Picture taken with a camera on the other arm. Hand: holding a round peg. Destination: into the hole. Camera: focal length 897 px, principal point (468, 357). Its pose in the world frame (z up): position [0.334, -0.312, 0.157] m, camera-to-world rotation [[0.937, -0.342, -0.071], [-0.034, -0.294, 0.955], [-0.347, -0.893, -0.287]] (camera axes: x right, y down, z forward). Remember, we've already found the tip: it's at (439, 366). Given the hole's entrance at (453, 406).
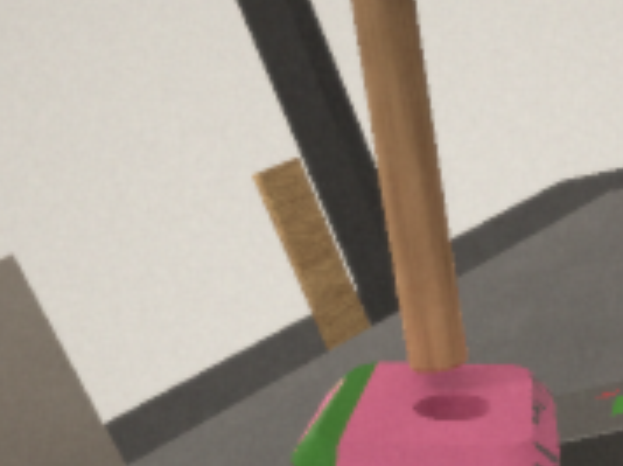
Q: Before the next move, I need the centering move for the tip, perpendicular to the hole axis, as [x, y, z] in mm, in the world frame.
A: [0.9, -5.4, -0.3]
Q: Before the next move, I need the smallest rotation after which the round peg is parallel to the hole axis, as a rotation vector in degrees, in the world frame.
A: [5, 8, -2]
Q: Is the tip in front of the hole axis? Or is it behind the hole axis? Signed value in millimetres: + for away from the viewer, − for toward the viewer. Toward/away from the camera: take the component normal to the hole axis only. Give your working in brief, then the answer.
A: Tip at (439, 366), hole at (453, 406)
Gap along the axis ≈ 1.2 mm
Pushed straight in, it lands at (439, 381)
Its miss has a component of 24.9 px away from the viewer
Scale that way ≈ 4.61 px/mm
Offset = 24.9 / 4.61 = 5.4 mm
Answer: 5.4
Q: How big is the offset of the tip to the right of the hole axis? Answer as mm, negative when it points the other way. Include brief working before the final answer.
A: Tip at (439, 366), hole at (453, 406)
Gap along the axis ≈ 1.2 mm
Pushed straight in, it lands at (439, 381)
Its miss has a component of 13.1 px to the left
Scale that way ≈ 13.84 px/mm
Offset = 13.1 / 13.84 = 0.9 mm
Answer: -0.9
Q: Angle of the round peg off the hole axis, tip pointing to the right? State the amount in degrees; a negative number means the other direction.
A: 8
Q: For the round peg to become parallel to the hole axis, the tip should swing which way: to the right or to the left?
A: Left
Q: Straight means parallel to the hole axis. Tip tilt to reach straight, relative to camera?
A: 5° away from the camera.
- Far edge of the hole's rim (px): (452, 393)
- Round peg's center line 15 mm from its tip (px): (408, 162)
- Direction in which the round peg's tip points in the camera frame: [0.14, 0.97, 0.21]
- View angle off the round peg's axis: 78°
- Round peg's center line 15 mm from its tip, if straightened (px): (436, 161)
